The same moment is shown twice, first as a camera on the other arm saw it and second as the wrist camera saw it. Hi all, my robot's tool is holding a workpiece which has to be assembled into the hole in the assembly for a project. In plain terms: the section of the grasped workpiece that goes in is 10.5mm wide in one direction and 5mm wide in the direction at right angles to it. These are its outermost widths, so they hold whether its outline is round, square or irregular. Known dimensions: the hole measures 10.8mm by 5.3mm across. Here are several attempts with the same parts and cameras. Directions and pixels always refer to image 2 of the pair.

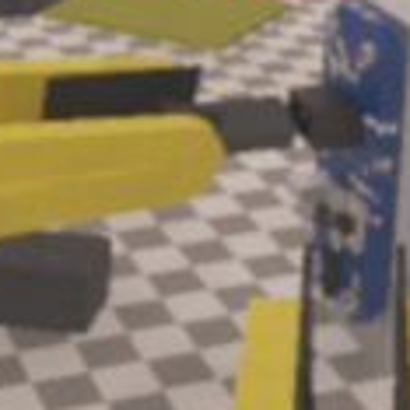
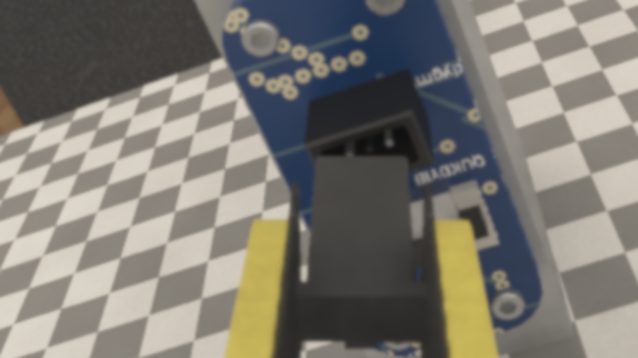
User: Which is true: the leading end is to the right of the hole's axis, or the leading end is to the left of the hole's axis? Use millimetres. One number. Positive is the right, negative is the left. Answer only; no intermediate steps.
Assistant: -1
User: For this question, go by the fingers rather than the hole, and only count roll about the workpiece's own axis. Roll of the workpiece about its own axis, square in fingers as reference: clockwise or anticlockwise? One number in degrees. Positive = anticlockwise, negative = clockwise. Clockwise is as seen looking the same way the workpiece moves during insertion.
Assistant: 0

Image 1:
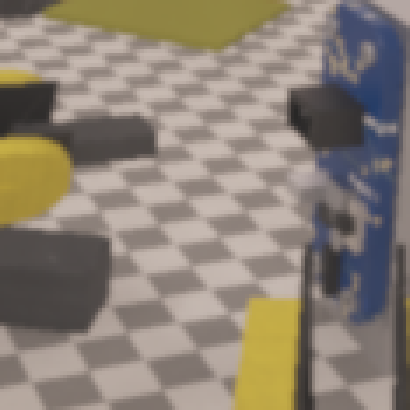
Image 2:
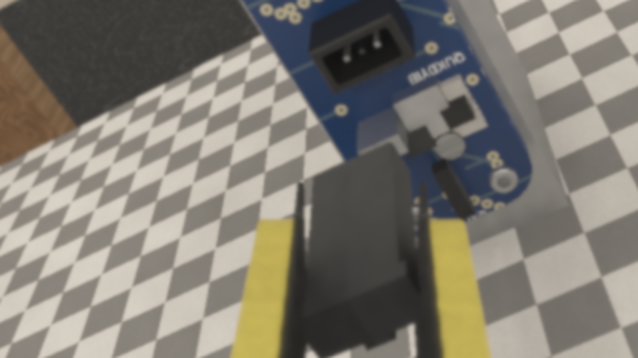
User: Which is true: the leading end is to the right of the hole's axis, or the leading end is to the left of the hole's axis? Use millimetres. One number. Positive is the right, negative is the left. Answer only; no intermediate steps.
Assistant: 0
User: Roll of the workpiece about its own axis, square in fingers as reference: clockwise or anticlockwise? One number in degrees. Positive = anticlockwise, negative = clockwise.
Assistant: +28

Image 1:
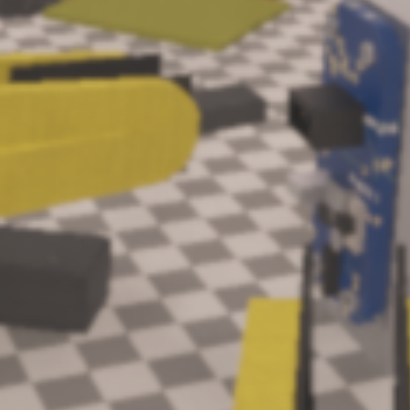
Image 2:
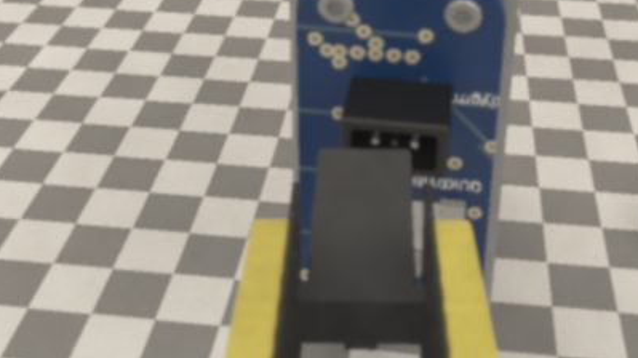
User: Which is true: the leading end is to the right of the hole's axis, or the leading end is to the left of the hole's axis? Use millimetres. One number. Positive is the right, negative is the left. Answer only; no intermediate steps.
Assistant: -3
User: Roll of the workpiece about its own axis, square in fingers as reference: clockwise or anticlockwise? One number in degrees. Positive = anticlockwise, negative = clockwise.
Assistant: 0

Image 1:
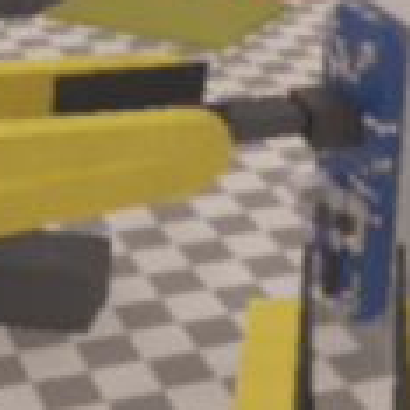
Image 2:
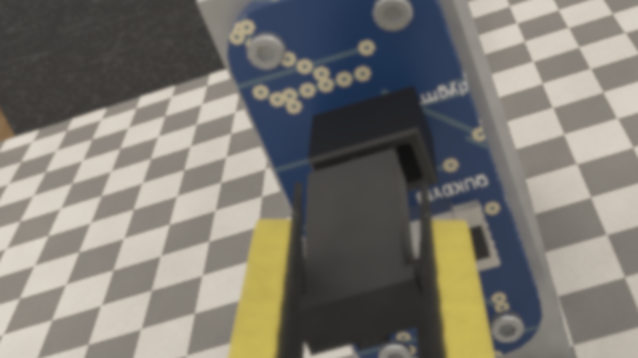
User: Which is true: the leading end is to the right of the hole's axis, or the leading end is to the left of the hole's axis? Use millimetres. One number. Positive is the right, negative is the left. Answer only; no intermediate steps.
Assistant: -2
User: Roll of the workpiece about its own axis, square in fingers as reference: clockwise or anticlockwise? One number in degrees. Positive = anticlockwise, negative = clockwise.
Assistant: +18
